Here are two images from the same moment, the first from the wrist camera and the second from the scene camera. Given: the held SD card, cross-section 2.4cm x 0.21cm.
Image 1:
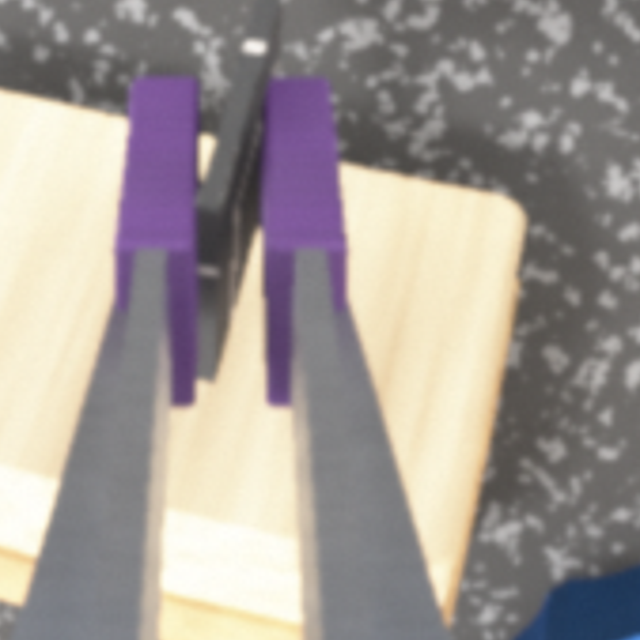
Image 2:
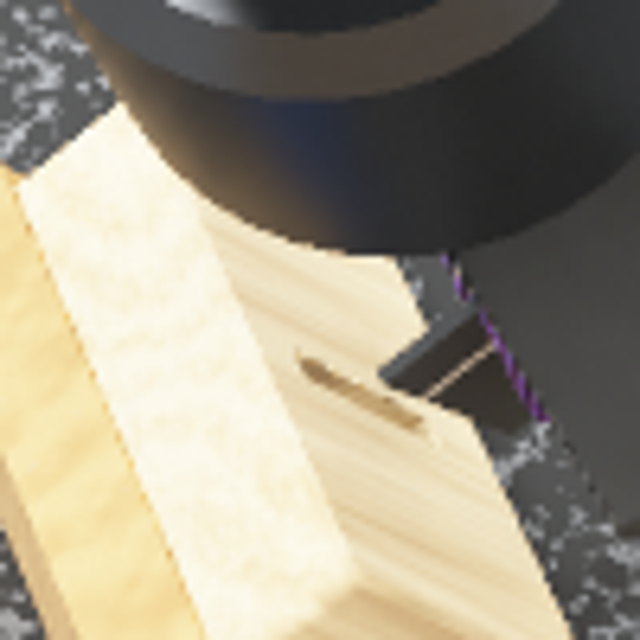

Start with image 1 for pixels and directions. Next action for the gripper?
Tilt the held SD card's back end 4° away from the viewer, pivoting on its leading end. Shift the held SD card 6.0 mm to the left. Then guide it straight in.
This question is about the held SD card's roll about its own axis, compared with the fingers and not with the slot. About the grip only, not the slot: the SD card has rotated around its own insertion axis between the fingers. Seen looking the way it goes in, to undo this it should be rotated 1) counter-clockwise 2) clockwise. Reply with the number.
1
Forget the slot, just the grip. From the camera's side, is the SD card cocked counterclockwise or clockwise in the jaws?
clockwise
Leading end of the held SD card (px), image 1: (233, 280)
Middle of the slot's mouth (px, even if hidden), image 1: (175, 320)
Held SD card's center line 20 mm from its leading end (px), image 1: (237, 171)
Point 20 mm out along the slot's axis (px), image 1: (170, 208)
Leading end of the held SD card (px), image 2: (443, 404)
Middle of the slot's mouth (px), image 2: (367, 398)
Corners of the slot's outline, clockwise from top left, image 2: (293, 349), (426, 418), (438, 445), (306, 377)
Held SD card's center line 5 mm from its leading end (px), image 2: (476, 378)
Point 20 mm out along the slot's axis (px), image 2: (502, 294)
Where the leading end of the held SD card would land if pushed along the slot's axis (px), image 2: (394, 442)
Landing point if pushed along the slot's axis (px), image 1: (233, 318)
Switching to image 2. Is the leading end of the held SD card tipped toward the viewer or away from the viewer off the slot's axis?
Away
